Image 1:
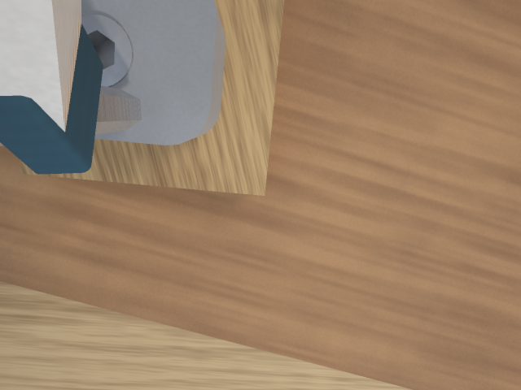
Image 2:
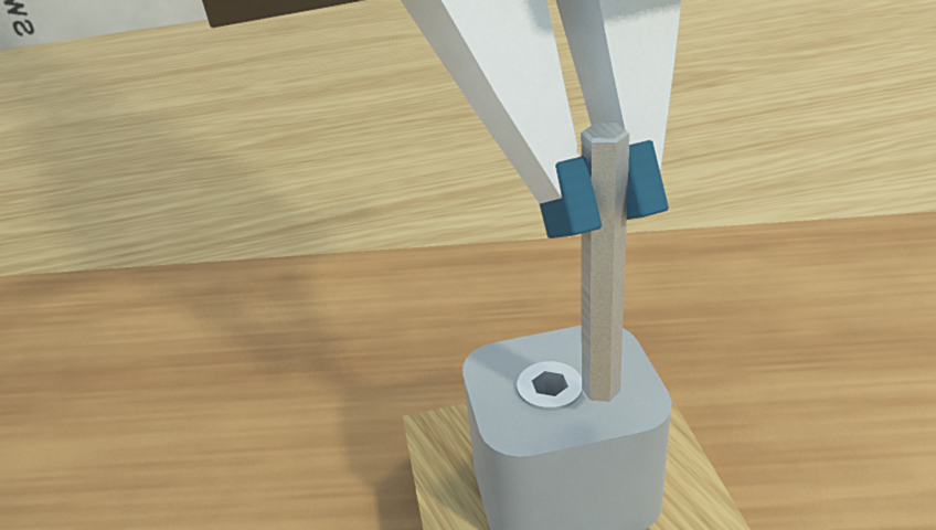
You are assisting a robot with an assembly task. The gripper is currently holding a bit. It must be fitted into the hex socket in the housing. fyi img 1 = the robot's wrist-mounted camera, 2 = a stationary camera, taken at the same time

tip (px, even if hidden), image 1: (124, 110)
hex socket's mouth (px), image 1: (96, 51)
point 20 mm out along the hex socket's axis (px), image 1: (59, 36)
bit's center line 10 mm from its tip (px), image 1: (109, 109)
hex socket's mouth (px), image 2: (549, 383)
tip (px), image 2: (600, 390)
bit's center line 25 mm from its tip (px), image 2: (602, 307)
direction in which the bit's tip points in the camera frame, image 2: [0.08, 0.82, 0.57]
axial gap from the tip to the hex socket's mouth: 0.70 cm
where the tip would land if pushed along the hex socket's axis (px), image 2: (600, 411)
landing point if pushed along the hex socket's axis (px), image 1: (132, 110)

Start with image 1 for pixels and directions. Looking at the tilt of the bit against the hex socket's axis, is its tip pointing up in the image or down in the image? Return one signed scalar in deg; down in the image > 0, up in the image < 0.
0

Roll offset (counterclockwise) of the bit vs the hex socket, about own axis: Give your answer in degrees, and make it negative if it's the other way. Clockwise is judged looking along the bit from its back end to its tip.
8

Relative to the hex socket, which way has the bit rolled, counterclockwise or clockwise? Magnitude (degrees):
counterclockwise, 8 degrees

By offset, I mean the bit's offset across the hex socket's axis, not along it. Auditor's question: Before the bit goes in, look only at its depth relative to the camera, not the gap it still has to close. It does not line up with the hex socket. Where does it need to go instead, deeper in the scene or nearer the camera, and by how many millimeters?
Deeper in the scene, 10.7 mm

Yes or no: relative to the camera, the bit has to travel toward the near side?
No

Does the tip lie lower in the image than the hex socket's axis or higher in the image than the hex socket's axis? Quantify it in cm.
lower, 1.15 cm

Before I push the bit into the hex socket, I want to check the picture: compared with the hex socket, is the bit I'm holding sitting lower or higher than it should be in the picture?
lower

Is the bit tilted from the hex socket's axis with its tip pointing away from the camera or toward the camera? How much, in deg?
0 degrees

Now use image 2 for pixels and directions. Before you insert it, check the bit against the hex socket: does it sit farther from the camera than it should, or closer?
Closer

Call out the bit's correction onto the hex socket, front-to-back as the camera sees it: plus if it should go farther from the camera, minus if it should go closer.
+9.6 mm
